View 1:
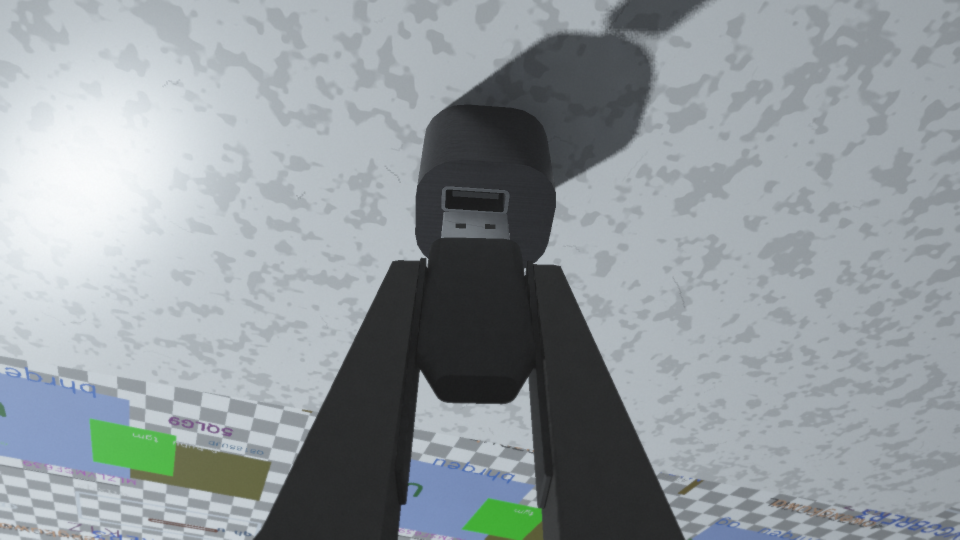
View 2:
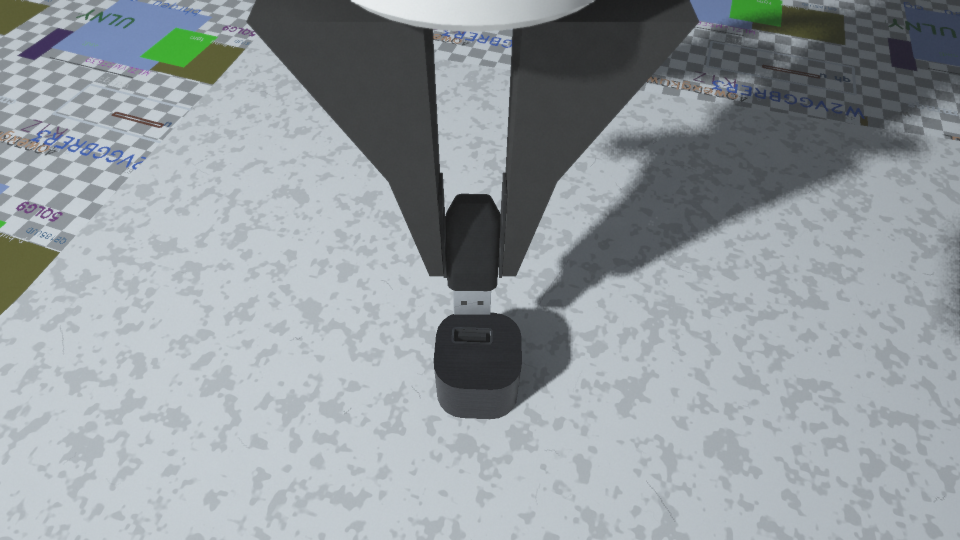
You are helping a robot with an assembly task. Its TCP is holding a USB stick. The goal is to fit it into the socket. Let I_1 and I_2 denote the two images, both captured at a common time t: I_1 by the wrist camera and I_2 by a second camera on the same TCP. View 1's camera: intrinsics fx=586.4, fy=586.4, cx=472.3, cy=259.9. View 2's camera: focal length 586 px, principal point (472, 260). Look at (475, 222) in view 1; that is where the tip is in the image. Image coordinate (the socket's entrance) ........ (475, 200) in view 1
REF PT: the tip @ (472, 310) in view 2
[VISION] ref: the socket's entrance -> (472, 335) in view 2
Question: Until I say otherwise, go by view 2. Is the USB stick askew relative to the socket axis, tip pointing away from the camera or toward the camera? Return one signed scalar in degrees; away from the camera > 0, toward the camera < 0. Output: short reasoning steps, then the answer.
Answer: If it were straight, the USB stick would be seen about 33° from end-on
It's seen about 44° from end-on
Its tail end leans 44 - 33 = 11° away from the camera, so its tip points toward the camera
=> -11
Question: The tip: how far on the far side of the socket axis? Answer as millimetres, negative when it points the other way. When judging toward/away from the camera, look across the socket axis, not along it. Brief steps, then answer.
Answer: View 2: tip at (472, 310), socket at (472, 335)
View 1: tip at (475, 222), socket at (475, 200)
Let g be the gap along the axis, d the offset away from view 2's camera, and s the offset to the right in view 2
s ≈ 0.0 mm
In view 2 it looks 8.4 mm out along the axis: 0.51 g + 0.86 d = 8.4
In view 1 it looks 4.1 mm out along the axis: 0.59 g - 0.81 d + 0.01 s = 4.1
Solving: g = 11.2 mm, d = 3.1 mm
=> 3.1
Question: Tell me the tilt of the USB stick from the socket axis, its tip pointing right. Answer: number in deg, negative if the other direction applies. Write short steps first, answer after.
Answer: Tip at (472, 310)
30 mm back along its center line: (472, 239)
If it were straight, that would be at (471, 253)
The difference has a component of 1.0 px right
At about 3.41 px/mm, that's 1.0 / 3.41 = 0.3 mm
Its tail end leans asin(0.3 / 30) = 1° that way, so its tip points left
=> -1
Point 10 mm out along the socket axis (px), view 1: (474, 231)
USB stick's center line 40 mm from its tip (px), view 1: (476, 363)
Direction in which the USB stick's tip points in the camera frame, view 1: [0.00, -0.52, 0.85]
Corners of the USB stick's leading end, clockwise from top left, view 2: (454, 305), (490, 305), (490, 315), (453, 315)
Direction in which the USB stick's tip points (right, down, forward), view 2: [-0.01, 0.75, 0.66]
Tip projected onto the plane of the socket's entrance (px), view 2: (472, 328)
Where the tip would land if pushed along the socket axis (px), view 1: (475, 188)
